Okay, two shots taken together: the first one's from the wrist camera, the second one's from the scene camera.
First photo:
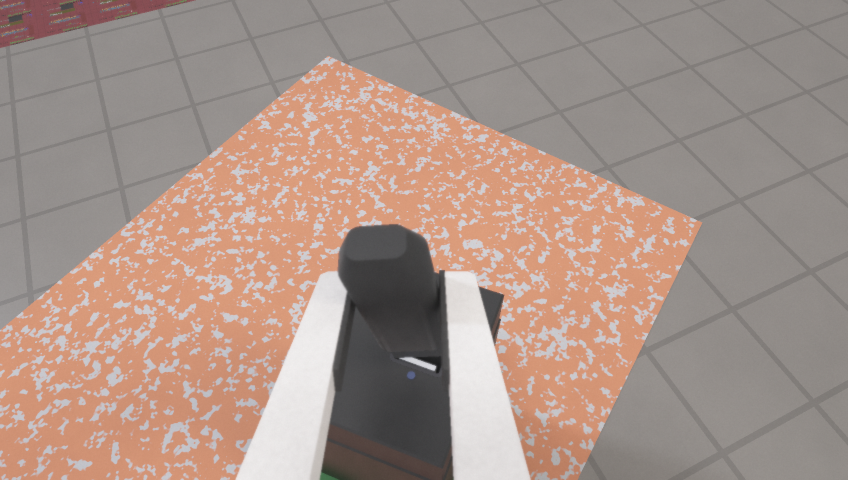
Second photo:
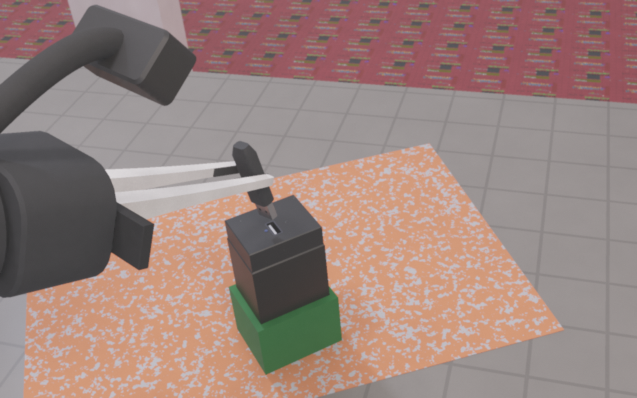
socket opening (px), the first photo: (418, 357)
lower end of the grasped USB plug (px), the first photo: (419, 347)
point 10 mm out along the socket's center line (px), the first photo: (418, 340)
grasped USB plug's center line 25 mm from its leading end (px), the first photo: (403, 308)
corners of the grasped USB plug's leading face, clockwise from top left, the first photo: (394, 339), (445, 337), (445, 356), (394, 358)
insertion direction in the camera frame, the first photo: [0.00, 0.58, 0.81]
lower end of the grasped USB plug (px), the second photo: (268, 215)
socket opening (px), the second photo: (273, 228)
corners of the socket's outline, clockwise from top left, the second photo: (266, 224), (273, 221), (281, 232), (274, 234)
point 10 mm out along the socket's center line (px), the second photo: (271, 215)
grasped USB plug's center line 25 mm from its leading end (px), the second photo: (255, 183)
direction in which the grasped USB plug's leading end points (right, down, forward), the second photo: [0.25, 0.75, 0.61]
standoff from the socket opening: 12 mm
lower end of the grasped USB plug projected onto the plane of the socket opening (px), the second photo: (270, 230)
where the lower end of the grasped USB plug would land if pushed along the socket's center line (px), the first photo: (419, 369)
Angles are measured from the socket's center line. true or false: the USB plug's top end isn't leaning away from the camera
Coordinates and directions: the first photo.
true
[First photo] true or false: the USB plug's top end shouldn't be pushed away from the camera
false
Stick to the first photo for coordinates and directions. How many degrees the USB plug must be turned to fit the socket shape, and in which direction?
21° clockwise
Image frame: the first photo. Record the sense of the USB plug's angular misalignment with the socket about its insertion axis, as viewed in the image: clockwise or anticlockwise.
anticlockwise
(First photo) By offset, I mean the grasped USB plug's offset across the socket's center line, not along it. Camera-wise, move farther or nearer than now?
Farther
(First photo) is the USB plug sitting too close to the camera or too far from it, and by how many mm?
too close to the camera, 3 mm
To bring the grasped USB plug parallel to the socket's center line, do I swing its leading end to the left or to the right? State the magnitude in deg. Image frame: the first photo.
7° left
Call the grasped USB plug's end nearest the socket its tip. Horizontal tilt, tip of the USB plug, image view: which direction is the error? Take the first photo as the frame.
Right
